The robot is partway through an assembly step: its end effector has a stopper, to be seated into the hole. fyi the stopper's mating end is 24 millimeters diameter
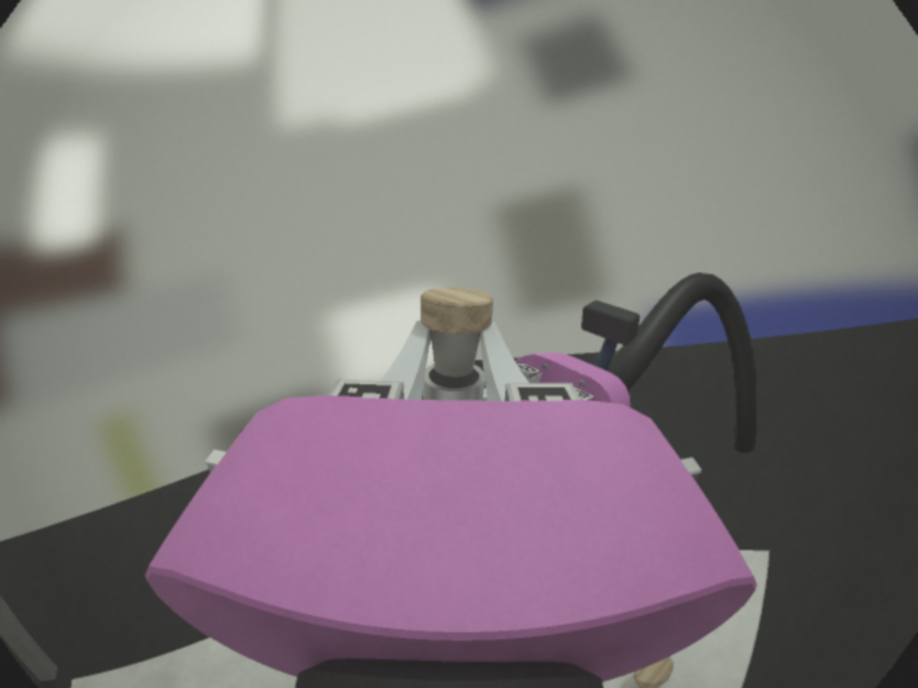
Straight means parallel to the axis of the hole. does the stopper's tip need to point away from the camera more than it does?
yes
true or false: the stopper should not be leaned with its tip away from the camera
false
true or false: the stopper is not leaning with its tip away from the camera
true
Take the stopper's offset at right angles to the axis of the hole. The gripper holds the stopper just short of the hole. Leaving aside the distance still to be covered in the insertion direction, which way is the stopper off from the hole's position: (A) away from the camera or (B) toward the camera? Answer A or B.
A
